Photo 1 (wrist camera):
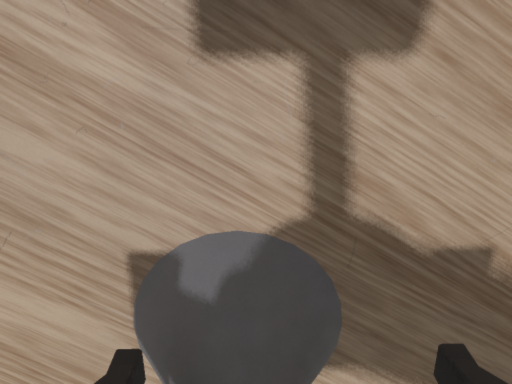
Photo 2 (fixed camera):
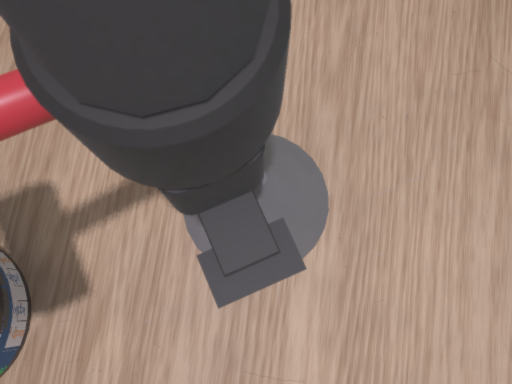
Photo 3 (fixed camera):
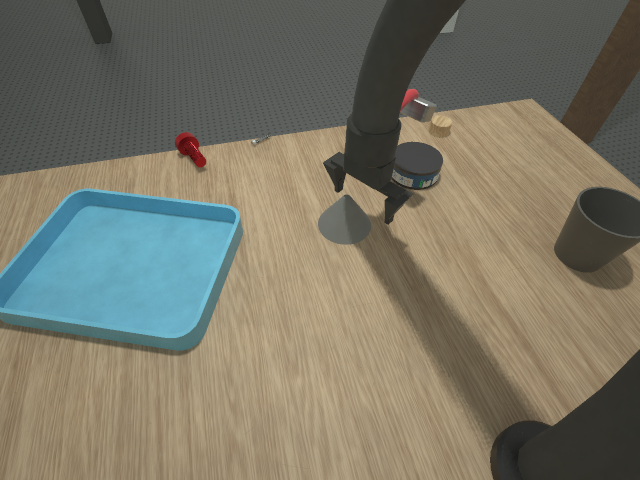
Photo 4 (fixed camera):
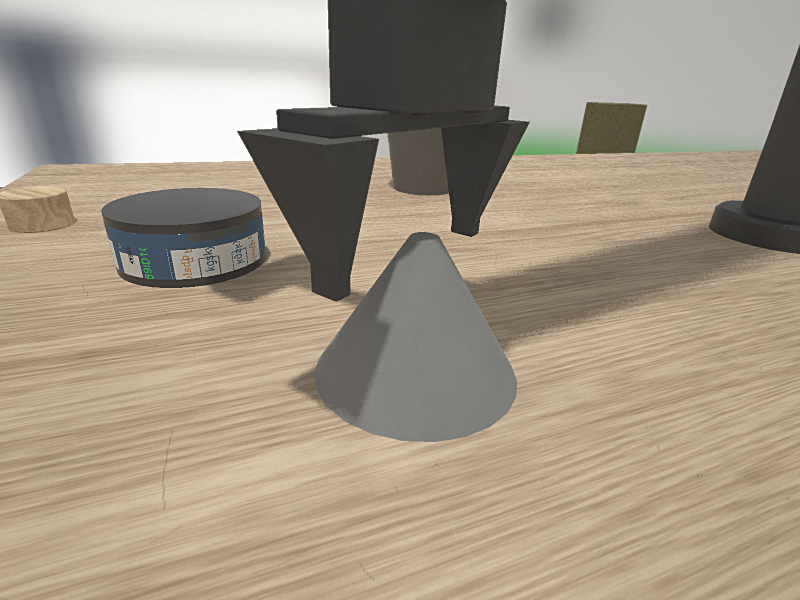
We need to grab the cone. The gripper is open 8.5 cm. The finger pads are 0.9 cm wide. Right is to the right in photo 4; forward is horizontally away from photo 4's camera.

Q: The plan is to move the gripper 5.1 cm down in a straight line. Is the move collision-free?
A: No
